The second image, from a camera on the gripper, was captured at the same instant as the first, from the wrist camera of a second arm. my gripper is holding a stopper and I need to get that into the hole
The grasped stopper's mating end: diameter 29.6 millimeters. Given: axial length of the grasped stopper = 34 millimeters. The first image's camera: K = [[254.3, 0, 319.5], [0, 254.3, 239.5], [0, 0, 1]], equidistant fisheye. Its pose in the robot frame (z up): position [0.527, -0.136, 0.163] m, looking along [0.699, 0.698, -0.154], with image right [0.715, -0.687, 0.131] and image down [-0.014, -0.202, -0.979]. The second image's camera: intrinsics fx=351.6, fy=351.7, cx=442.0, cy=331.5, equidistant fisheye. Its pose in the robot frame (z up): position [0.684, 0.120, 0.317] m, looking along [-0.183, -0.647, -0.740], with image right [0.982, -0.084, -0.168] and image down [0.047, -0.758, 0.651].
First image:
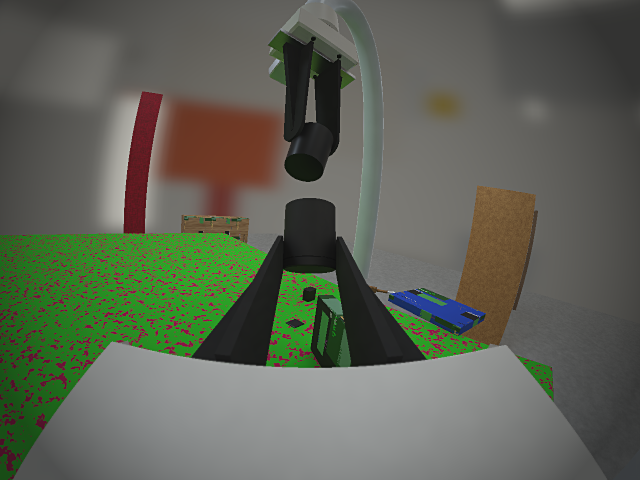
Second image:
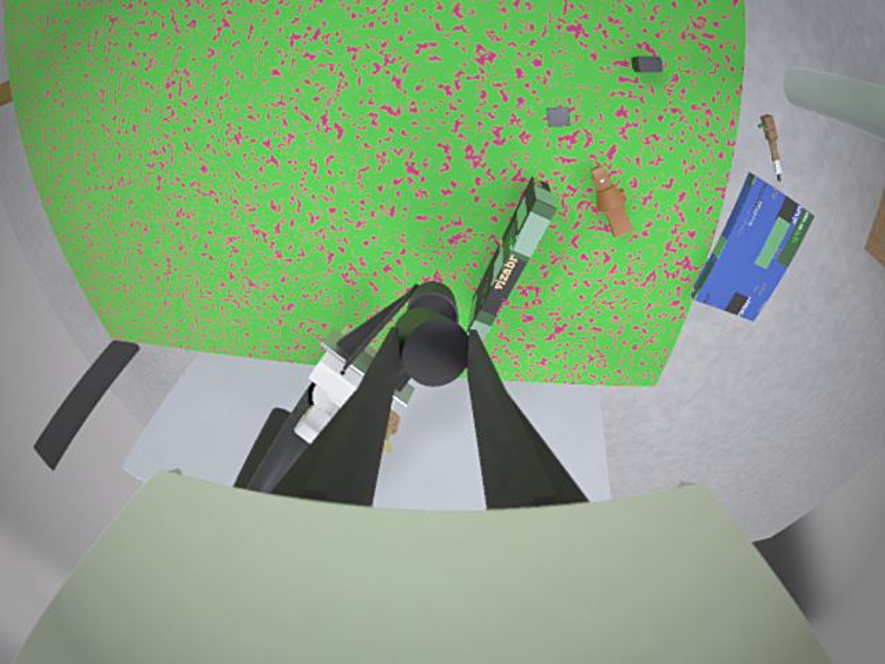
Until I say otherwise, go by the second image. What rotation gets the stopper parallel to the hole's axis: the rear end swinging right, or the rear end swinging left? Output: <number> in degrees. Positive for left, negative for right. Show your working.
Leading end at [418, 333]
30 mm back along its center line: [435, 350]
If it were straight, that would be at [415, 354]
The difference has a component of 19.0 px right
At about 2.25 px/mm, that's 19.0 / 2.25 = 8.4 mm
Its rear end leans asin(8.4 / 30) = 16° that way, so its leading end points left
Final answer: 16

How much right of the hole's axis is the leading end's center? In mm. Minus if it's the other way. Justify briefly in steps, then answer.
Leading end at [418, 333], hole at [431, 319]
Gap along the axis ≈ 28.6 mm
Pushed straight in, it lands at [421, 318]
Its miss has a component of 10.6 px left
Scale that way ≈ 1.66 px/mm
Offset = 10.6 / 1.66 = 6.4 mm
Final answer: -6.4

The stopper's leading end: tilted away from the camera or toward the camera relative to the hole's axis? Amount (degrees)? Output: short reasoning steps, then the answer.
Leading end at [418, 333]
30 mm back along its center line: [435, 350]
If it were straight, that would be at [415, 354]
The difference has a component of 5.0 px toward the camera
At about 2.09 px/mm, that's 5.0 / 2.09 = 2.4 mm
Its rear end leans asin(2.4 / 30) = 5° that way, so its leading end points away from the camera
Final answer: Away, 5°

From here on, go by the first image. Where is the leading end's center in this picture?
[303, 168]

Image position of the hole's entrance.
[310, 208]

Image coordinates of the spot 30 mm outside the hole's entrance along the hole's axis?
[311, 169]

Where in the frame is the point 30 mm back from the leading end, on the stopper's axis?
[312, 141]

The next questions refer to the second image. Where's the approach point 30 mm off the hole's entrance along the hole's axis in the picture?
[431, 335]

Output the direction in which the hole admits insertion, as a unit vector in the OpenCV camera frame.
[-0.01, -0.31, 0.95]

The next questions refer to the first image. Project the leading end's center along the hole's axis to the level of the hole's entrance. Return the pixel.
[302, 206]

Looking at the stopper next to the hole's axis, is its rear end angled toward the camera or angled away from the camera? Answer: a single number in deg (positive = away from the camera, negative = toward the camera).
13

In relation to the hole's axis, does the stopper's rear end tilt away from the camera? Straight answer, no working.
Yes
